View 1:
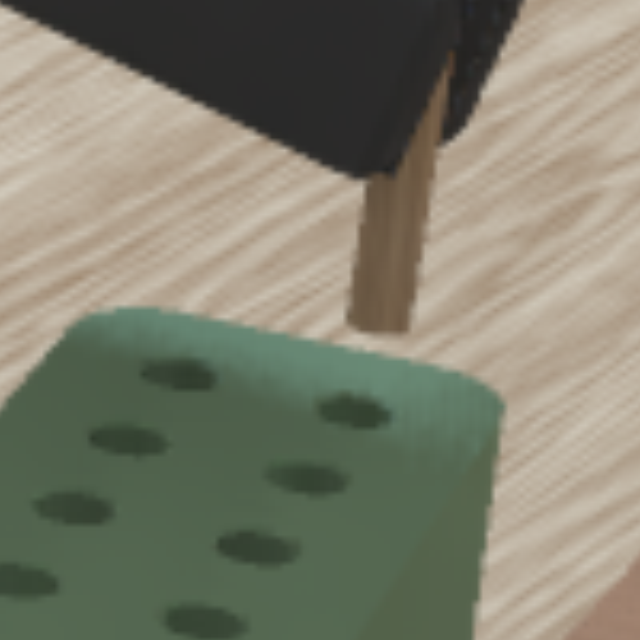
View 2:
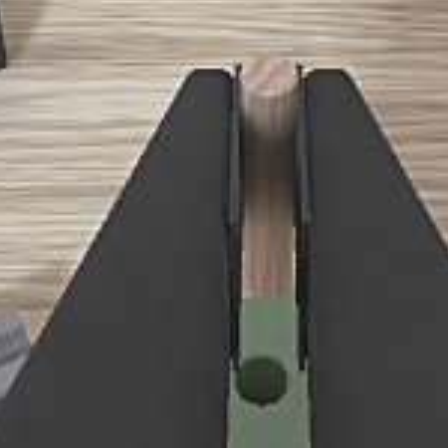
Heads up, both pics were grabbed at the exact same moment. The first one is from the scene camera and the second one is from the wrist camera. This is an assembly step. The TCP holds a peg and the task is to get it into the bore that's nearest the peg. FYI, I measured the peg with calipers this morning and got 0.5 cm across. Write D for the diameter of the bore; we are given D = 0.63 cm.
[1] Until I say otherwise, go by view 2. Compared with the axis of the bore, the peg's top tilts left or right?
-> left

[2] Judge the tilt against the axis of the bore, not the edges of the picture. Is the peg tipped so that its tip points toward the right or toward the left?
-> Its tip points toward the right.

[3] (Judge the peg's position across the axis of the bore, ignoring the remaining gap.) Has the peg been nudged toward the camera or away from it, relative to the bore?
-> Away from it

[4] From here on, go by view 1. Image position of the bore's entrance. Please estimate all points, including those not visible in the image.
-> (307,475)

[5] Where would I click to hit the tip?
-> (377,324)

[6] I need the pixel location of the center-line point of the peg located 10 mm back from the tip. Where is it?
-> (396,201)

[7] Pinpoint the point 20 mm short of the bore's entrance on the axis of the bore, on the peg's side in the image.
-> (336,236)

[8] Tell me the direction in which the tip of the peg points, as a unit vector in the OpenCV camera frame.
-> [-0.13, 0.94, 0.31]

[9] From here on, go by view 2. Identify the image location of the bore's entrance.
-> (261,379)

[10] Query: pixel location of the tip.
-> (268,279)

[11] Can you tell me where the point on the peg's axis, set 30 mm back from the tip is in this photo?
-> (268,95)

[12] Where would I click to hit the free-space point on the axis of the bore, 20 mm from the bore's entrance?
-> (271,285)

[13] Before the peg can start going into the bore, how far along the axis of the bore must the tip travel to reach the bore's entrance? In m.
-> 0.0141 m

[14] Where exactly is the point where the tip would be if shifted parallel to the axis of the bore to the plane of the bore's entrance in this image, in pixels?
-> (262,344)

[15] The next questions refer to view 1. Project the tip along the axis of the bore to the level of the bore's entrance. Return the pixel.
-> (356,493)

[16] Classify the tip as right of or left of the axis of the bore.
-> right

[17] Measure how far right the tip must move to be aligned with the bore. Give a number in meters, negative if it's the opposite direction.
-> -0.0039
